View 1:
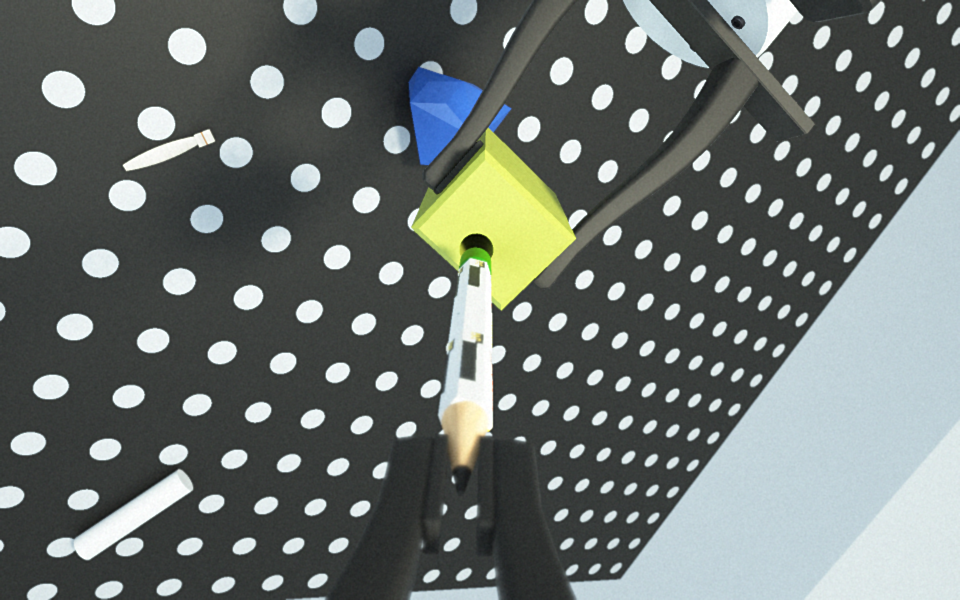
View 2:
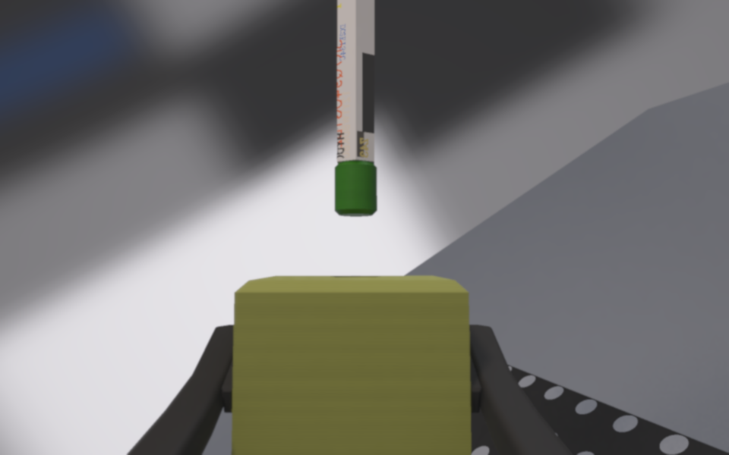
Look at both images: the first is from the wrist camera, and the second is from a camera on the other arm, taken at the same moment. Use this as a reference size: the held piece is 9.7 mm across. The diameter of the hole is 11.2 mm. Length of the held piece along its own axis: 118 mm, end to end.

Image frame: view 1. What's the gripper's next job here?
It's lined up and straight, so guide it straight in.
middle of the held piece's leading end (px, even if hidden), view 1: (475, 261)
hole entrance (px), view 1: (476, 249)
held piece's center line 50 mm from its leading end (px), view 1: (471, 321)
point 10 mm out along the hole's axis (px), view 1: (475, 258)
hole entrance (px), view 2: (355, 276)
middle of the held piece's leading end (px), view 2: (355, 215)
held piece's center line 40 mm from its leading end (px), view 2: (355, 43)
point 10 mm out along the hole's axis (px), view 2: (355, 231)
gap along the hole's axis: 13.7 mm
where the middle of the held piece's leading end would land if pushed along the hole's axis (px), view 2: (355, 276)
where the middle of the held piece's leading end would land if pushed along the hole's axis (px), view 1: (476, 249)
